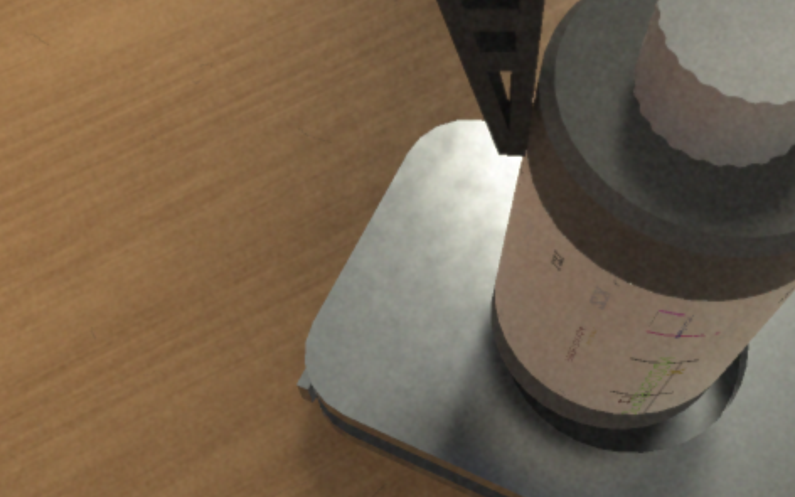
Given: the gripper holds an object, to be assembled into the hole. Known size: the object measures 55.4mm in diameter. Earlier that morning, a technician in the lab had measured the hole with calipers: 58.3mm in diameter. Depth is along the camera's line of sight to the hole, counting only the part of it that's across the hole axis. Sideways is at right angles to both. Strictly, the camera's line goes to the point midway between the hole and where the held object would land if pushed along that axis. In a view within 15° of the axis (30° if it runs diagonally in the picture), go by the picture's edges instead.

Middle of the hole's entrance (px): (625, 335)
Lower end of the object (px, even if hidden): (607, 321)
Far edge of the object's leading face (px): (649, 238)
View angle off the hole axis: 29 degrees
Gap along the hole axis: 2.8 mm
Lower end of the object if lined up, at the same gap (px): (628, 330)
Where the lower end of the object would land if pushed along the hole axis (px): (605, 327)
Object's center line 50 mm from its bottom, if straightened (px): (669, 188)

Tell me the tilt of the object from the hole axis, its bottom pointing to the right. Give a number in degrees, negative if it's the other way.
-1

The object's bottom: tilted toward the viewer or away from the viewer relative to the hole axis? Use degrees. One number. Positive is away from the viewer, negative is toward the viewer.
-3

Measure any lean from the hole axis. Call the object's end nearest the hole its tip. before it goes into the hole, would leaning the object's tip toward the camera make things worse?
yes
